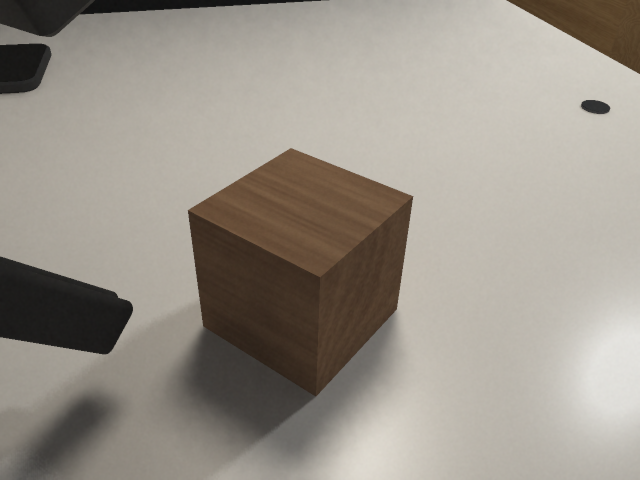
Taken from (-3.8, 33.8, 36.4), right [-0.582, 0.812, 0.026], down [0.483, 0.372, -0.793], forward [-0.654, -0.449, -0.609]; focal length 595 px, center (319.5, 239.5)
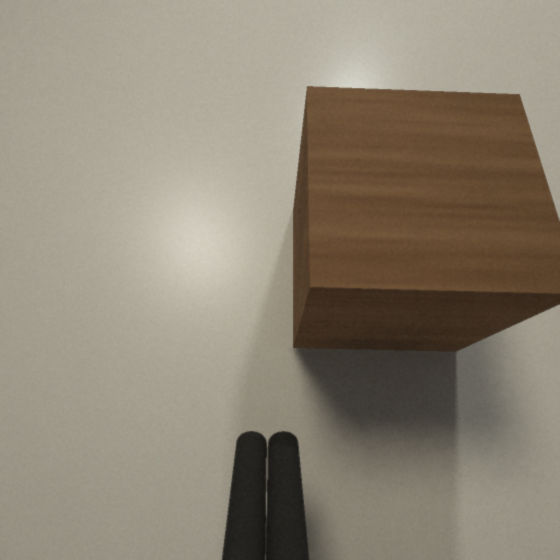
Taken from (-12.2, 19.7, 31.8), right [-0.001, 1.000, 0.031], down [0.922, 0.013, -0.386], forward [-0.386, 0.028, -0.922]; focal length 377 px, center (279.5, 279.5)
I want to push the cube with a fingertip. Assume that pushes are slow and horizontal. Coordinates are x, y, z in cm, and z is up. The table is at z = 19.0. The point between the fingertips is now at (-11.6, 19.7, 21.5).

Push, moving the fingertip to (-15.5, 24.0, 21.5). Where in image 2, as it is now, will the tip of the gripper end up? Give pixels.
(416, 313)

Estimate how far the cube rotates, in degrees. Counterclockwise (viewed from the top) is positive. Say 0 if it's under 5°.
13

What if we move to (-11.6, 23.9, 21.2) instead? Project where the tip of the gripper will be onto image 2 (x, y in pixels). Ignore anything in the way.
(431, 461)

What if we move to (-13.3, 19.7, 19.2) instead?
(267, 400)

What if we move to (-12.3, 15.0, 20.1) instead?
(100, 430)
